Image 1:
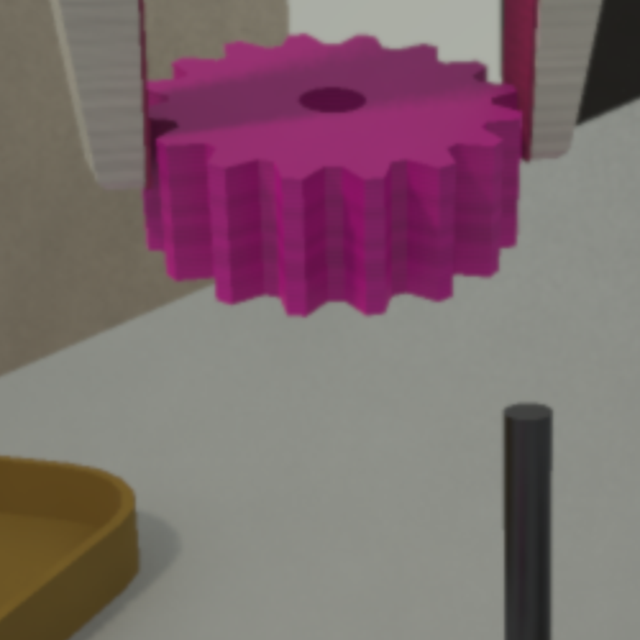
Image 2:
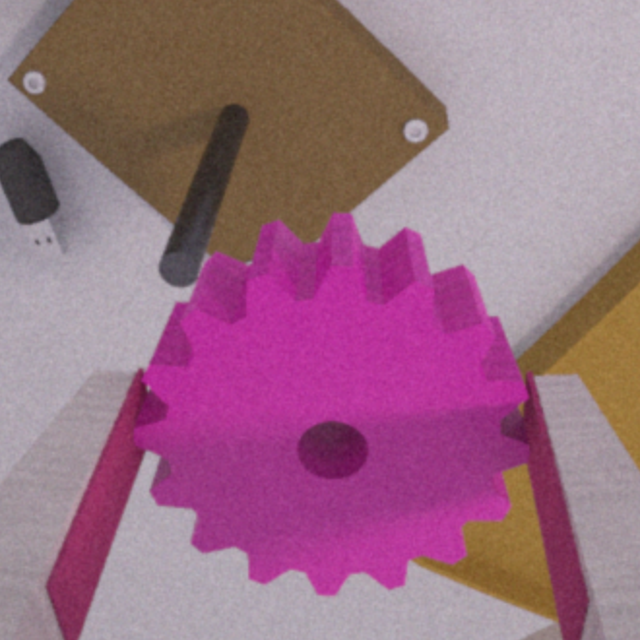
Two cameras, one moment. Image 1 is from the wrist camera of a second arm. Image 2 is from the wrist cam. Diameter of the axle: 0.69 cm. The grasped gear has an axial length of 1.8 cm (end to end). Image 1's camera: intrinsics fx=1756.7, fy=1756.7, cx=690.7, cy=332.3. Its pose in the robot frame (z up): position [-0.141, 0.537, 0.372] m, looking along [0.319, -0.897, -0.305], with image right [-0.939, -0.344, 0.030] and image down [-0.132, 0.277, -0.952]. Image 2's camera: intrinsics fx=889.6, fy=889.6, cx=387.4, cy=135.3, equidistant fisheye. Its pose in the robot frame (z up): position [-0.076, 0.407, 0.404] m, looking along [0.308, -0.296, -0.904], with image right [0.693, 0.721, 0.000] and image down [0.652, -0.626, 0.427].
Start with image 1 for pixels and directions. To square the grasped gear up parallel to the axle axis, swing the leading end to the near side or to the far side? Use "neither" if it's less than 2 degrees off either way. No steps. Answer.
near side

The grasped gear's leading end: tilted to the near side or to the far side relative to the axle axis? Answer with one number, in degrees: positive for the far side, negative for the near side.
12

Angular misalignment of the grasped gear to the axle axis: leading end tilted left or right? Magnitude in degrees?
1 degree left

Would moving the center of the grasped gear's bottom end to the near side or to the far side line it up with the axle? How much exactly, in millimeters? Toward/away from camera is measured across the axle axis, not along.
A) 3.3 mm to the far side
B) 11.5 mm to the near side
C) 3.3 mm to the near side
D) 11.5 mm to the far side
D

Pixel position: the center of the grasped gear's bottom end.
(335, 228)

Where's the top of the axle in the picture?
(528, 411)

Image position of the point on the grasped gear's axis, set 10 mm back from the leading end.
(333, 156)

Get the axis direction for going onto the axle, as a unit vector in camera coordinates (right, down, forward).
[-0.03, 0.95, 0.31]

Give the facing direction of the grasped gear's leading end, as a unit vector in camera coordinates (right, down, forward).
[-0.08, 0.87, 0.49]

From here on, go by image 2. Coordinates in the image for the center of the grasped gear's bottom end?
(334, 377)

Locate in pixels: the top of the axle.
(178, 270)

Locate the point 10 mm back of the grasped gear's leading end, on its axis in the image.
(333, 417)

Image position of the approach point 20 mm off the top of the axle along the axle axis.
(151, 346)

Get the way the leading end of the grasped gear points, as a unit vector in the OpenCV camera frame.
[-0.04, -0.23, 0.97]

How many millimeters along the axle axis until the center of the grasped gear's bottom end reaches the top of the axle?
29.6 mm

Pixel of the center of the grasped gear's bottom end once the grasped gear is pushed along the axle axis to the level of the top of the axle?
(343, 256)

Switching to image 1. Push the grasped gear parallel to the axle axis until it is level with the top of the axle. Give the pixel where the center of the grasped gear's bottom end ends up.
(342, 445)
